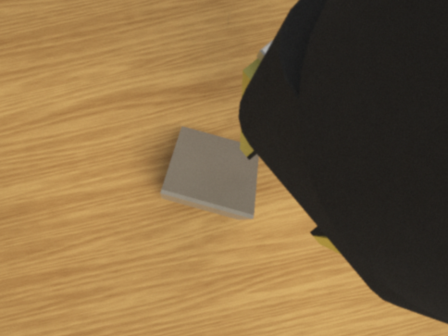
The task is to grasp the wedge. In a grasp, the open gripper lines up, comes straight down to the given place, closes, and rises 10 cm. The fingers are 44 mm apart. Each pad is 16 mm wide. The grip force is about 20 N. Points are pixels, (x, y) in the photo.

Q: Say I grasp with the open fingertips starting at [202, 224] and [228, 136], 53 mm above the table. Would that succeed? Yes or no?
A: No
